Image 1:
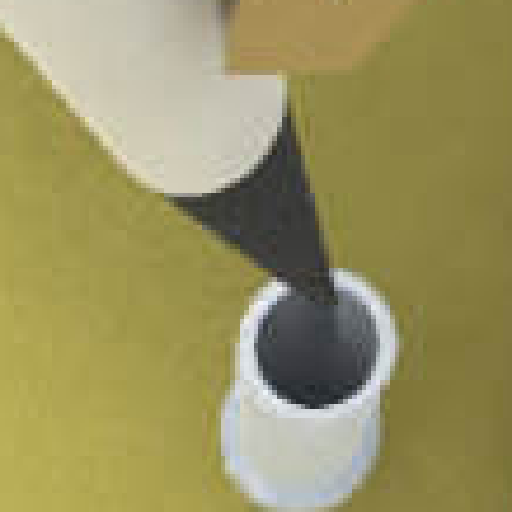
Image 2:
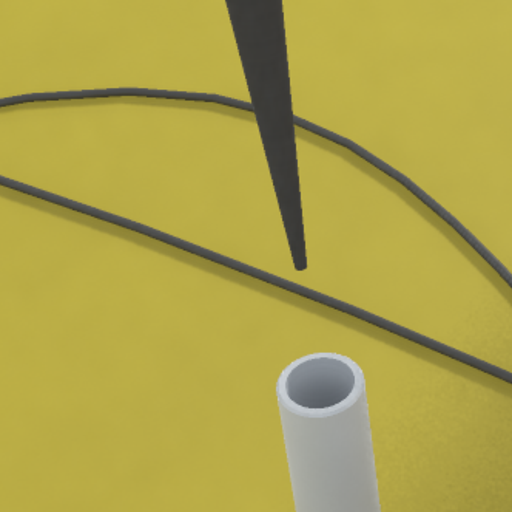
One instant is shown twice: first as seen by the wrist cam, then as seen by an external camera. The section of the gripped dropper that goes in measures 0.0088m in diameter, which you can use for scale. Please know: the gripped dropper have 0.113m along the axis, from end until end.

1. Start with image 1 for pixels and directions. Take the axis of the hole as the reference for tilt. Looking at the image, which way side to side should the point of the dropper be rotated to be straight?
Left
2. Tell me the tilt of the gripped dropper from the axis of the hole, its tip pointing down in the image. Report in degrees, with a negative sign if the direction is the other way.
+0.4
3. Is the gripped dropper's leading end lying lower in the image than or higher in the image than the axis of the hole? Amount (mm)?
lower, 0.3 mm
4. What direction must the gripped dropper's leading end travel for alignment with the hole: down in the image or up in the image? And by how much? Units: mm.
up, 0.3 mm
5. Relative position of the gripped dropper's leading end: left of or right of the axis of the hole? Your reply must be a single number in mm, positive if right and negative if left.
0.0
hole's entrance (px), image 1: (316, 346)
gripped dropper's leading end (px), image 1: (326, 300)
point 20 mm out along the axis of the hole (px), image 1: (325, 303)
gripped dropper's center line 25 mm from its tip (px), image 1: (278, 229)
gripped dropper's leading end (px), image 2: (301, 267)
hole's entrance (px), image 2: (320, 382)
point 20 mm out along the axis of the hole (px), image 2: (306, 284)
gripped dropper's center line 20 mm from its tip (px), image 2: (279, 146)
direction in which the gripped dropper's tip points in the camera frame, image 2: [0.09, 0.86, 0.50]
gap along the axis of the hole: 23.4 mm
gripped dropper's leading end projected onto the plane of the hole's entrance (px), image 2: (317, 383)
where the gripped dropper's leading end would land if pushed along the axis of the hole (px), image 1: (316, 350)
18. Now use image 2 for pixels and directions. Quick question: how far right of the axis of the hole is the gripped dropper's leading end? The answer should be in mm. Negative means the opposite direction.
-0.3
